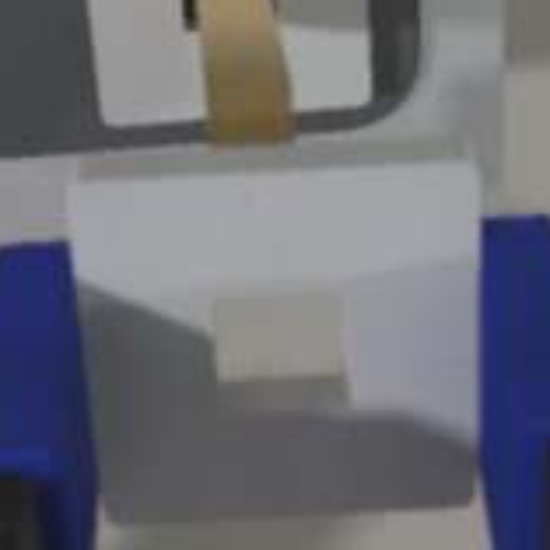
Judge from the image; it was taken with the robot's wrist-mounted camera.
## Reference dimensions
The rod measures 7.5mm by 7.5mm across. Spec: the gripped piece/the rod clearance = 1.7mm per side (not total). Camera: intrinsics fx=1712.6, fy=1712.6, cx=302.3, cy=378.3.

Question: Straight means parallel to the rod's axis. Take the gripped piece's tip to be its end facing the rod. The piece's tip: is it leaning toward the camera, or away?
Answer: toward
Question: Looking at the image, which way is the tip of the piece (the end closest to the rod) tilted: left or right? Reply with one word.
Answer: right
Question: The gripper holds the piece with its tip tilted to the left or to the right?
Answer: The tip is tilted to the right.
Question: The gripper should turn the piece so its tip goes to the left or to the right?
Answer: So the tip goes to the left.
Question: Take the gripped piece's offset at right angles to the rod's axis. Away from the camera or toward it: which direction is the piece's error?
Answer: Away from the camera.
